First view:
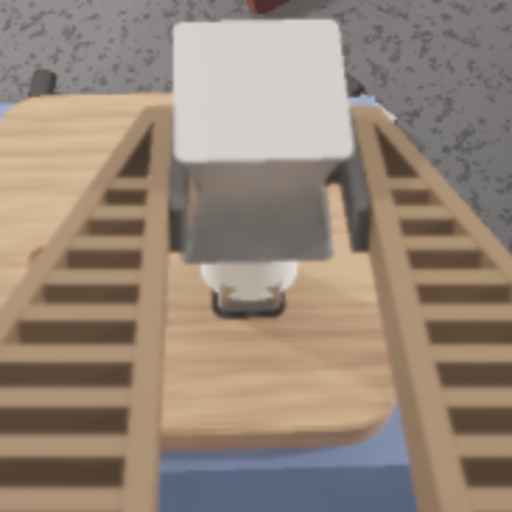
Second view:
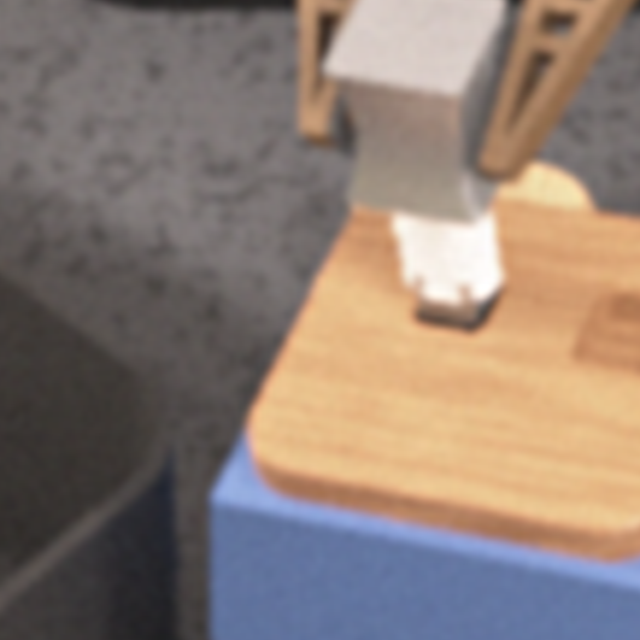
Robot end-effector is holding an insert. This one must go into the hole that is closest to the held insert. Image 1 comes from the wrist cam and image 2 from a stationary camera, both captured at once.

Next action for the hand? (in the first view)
It's lined up and straight, so slide it straight in.
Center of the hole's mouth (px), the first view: (247, 284)
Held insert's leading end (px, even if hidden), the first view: (248, 283)
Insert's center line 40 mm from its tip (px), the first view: (257, 132)
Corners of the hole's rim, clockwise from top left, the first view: (212, 254), (280, 252), (284, 315), (214, 317)
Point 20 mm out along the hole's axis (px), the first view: (252, 216)
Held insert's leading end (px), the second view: (456, 299)
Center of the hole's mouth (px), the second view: (457, 301)
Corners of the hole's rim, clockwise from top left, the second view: (435, 270), (503, 282), (479, 333), (411, 321)
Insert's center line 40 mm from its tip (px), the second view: (423, 87)
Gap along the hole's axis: 0.4 mm
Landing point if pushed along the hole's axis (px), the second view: (457, 301)
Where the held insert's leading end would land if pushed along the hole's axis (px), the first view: (248, 284)
